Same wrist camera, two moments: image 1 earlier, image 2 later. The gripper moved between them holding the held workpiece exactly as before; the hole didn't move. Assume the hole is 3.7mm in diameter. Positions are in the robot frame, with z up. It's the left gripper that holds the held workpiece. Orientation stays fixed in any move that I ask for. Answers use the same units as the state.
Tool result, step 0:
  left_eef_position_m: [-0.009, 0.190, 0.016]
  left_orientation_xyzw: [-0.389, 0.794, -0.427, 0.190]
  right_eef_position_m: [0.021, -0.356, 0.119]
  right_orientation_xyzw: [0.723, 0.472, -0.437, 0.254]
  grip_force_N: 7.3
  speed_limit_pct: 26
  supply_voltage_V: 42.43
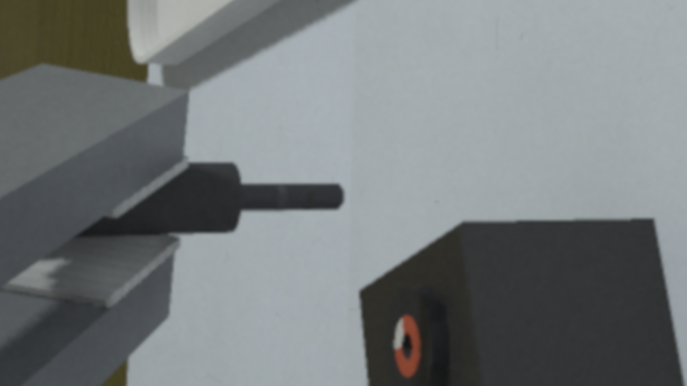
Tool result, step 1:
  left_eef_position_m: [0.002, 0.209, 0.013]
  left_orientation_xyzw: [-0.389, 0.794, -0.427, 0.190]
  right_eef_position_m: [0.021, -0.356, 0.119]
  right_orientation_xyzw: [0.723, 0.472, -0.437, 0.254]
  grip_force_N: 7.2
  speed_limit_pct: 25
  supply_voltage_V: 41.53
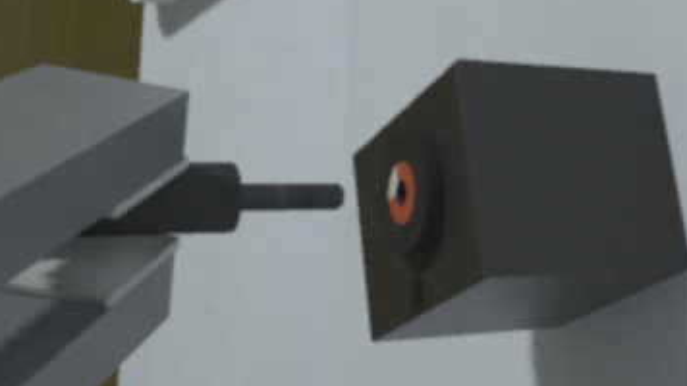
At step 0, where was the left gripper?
[-0.009, 0.190, 0.016]

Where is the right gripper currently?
[0.021, -0.356, 0.119]

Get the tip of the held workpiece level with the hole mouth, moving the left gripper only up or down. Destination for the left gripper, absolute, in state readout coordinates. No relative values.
[0.002, 0.209, 0.005]
